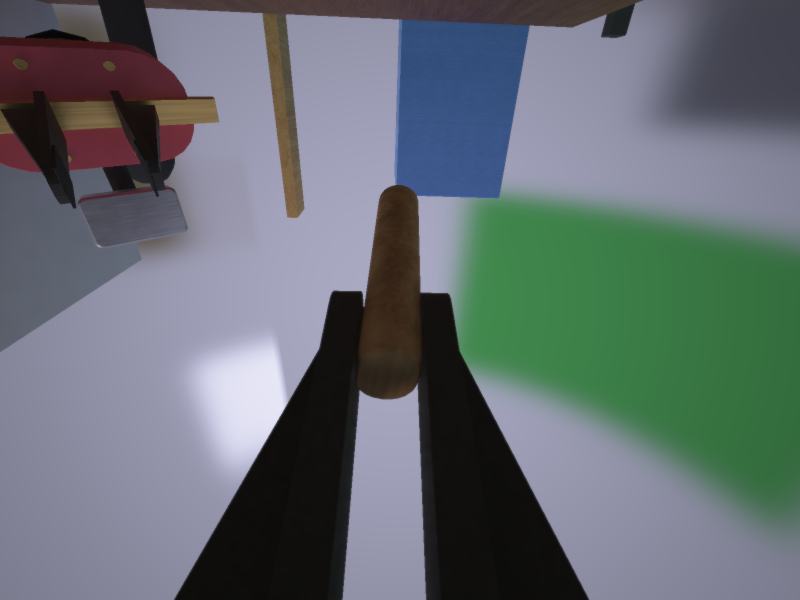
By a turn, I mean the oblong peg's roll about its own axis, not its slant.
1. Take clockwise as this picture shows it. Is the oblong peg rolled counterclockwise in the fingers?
no
